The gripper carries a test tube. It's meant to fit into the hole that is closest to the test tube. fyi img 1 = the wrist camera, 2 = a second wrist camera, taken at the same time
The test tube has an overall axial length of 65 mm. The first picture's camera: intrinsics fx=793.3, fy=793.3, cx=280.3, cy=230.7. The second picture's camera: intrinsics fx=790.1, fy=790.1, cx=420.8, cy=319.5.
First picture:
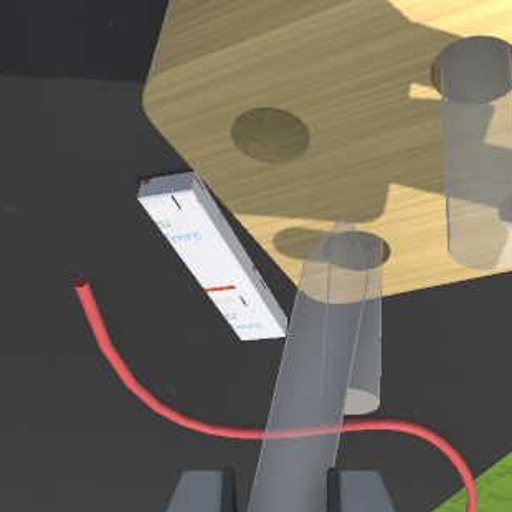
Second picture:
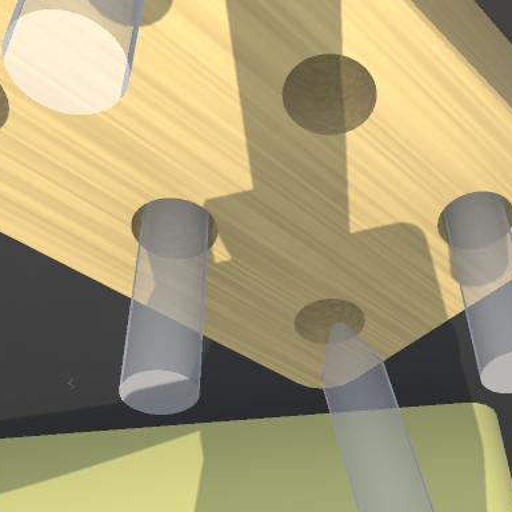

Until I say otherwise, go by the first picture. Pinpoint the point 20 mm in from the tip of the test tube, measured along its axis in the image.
(325, 322)
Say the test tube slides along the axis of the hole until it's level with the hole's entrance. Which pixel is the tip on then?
(349, 160)
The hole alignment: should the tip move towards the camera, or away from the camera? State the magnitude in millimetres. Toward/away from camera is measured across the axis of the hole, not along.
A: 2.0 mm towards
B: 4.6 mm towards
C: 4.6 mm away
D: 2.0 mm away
B
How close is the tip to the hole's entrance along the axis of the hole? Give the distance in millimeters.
14.8 mm
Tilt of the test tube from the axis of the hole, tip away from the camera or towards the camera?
towards
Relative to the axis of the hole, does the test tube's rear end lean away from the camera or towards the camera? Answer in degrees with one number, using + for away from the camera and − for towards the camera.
9
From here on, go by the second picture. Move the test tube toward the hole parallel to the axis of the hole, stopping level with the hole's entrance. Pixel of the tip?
(333, 269)
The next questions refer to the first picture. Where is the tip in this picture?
(345, 221)
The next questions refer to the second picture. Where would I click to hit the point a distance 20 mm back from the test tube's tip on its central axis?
(367, 418)
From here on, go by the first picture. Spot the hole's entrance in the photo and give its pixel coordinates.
(270, 136)
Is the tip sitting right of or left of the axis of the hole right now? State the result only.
right
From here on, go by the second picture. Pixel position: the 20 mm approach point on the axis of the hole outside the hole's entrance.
(336, 399)
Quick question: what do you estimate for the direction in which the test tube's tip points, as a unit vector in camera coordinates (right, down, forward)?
[-0.30, -0.78, 0.54]
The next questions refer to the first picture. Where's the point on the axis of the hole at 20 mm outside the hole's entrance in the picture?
(258, 220)
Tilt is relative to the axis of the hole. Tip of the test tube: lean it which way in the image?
Left
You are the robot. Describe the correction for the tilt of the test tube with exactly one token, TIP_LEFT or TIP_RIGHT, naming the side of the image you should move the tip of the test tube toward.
TIP_LEFT
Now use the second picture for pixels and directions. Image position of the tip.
(338, 327)
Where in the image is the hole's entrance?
(329, 322)
